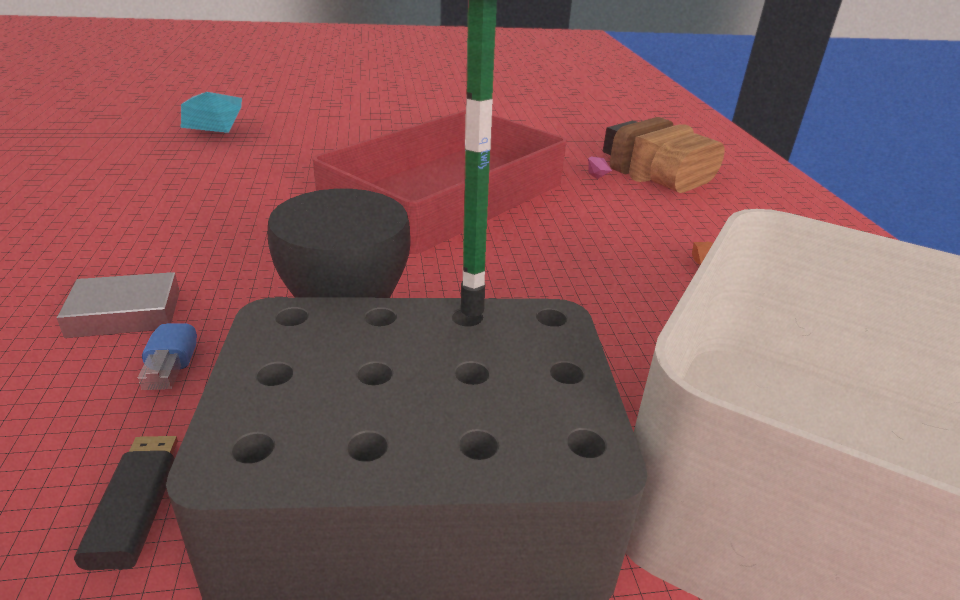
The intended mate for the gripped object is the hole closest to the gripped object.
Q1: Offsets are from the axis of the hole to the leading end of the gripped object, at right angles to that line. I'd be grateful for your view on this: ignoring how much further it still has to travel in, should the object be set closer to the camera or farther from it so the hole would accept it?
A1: closer

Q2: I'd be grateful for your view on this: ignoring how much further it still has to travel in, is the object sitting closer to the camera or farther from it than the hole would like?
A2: farther

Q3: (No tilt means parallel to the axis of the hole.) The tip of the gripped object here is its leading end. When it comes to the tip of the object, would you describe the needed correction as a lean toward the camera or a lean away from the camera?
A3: Toward

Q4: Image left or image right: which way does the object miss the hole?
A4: Image right
